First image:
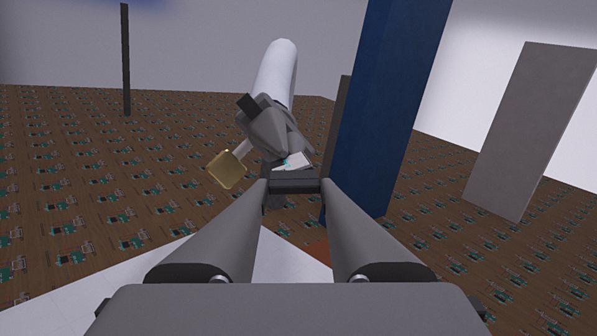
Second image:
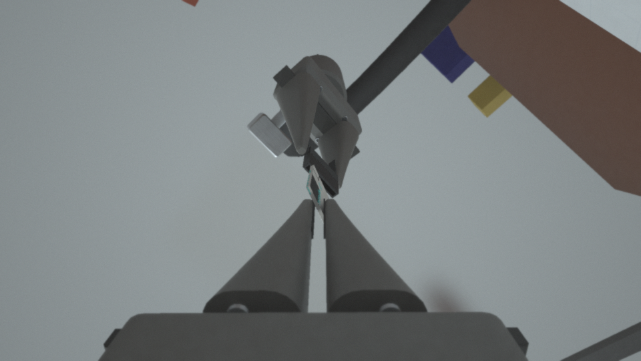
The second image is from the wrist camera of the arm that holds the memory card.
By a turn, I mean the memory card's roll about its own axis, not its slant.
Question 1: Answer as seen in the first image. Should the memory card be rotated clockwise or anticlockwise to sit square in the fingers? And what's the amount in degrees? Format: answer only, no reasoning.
anticlockwise, 22 deg

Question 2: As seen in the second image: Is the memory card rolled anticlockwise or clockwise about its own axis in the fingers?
anticlockwise

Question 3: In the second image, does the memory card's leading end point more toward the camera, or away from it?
away

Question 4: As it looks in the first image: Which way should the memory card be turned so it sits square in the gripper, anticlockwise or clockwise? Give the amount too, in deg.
anticlockwise, 22 deg

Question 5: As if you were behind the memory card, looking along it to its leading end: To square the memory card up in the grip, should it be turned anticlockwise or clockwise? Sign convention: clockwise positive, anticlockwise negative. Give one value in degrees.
22
